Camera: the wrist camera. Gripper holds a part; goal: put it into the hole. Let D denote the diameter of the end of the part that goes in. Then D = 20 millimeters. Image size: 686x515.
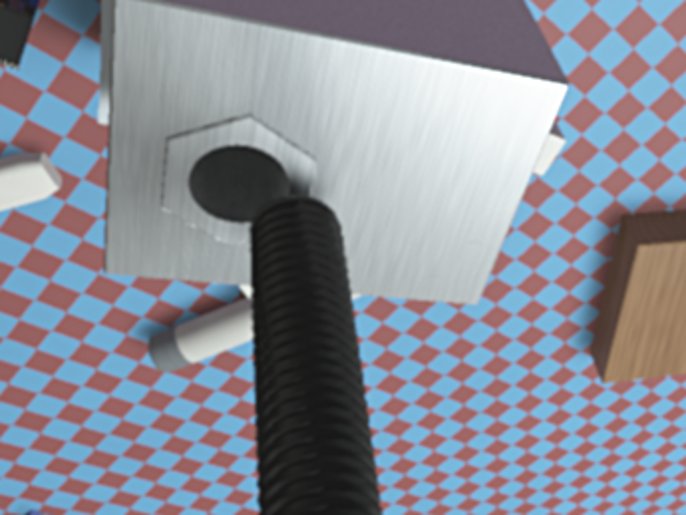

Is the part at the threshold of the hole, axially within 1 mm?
No
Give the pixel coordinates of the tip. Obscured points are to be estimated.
(296, 228)
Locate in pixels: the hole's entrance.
(239, 185)
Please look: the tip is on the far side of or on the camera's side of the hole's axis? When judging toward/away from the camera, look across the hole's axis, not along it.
Far side
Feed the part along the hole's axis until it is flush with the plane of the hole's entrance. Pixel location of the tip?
(294, 208)
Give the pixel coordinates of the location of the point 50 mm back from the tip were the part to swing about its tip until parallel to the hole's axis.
(313, 404)
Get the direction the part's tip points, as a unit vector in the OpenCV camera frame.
[-0.23, -0.69, 0.69]
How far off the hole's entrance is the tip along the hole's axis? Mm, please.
7.2 mm
